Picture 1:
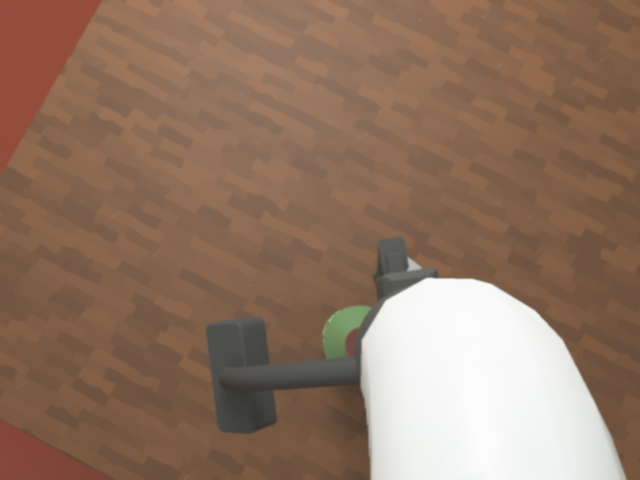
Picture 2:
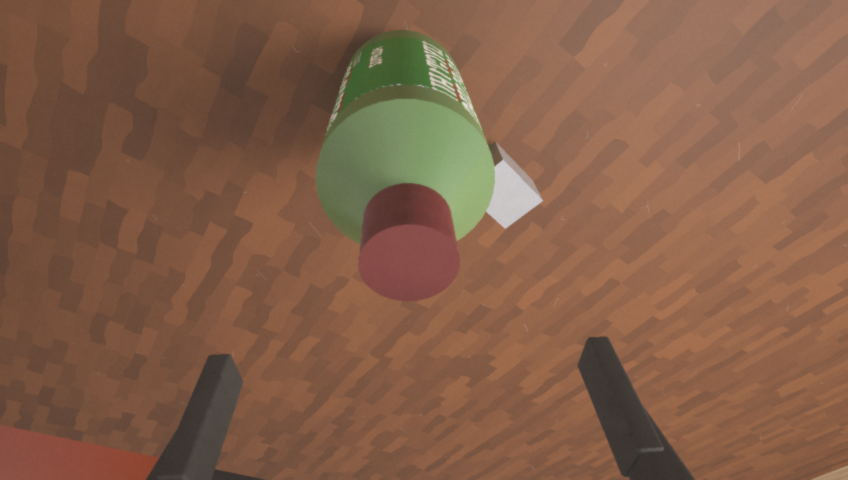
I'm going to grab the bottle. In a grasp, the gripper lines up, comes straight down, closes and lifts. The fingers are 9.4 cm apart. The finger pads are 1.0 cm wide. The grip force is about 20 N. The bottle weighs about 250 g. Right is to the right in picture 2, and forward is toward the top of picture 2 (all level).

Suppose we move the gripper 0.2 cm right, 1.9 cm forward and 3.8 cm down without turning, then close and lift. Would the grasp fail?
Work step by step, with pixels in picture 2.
Open fingertips: (263, 227) and (558, 217)
Their height above the table: 11.7 cm
Way in: clear.
The fingers overlap it by 2.2 cm from their tips.
Width at the pads: 2.7 cm
Once gripped, the pads press on it head-on.
Weight: about 250 g
Center of mass: (404, 139), 0.1 cm horizontally from the middle of where it's gripped
The pads can hold that.
Answer: No.

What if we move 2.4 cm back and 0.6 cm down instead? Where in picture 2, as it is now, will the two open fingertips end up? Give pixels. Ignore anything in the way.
(264, 396) and (557, 381)

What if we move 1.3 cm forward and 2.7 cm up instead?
(179, 444) and (641, 419)

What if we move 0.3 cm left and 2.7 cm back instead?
(252, 419) and (552, 403)

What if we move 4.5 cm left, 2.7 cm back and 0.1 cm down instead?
(114, 424) and (420, 408)

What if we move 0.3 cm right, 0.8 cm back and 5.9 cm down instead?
(296, 251) and (533, 242)

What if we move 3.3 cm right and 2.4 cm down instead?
(365, 298) and (653, 286)

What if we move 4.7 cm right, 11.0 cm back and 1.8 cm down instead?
(414, 470) and (610, 459)

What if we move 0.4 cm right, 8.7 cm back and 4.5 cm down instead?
(324, 396) and (517, 386)
